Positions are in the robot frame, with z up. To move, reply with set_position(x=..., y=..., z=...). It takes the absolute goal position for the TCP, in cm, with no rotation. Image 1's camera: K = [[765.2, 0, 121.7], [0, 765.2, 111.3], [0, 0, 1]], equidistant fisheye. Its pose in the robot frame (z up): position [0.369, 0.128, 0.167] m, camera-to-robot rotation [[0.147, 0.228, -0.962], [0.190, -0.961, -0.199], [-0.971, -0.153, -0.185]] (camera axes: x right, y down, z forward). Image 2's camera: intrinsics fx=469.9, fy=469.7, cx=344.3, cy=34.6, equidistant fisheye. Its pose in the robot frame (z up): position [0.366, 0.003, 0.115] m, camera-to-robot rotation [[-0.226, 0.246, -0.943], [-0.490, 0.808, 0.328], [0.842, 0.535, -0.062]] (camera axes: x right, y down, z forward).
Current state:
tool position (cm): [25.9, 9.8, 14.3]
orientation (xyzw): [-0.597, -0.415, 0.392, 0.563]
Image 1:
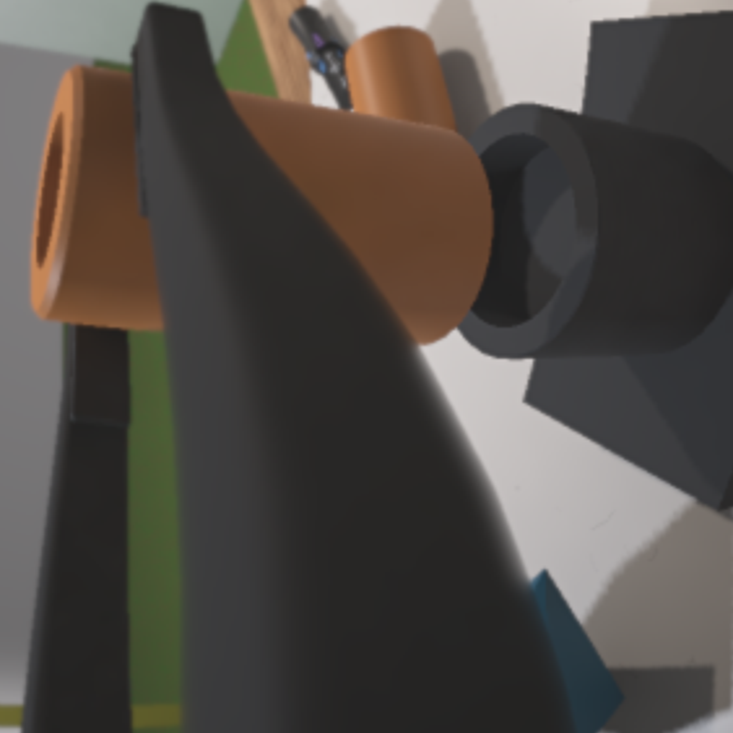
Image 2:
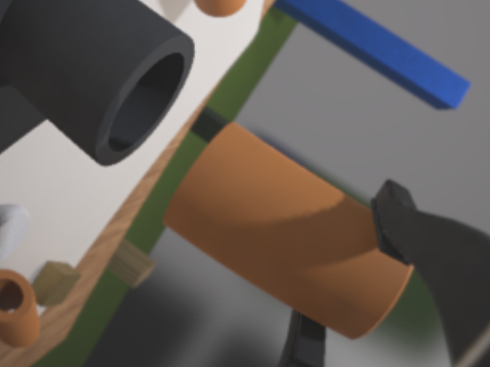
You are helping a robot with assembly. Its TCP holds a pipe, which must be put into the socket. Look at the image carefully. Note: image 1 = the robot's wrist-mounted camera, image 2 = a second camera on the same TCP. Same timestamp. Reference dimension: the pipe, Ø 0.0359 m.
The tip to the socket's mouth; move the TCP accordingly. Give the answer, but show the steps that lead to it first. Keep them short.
Now at [25.9, 9.8, 14.3]
Move by [-1.1, -0.1, -2.7]
x: 25.9 - 1.1 = 24.8
y: 9.8 - 0.1 = 9.7
z: 14.3 - 2.7 = 11.6
Answer: set_position(x=24.8, y=9.7, z=11.6)
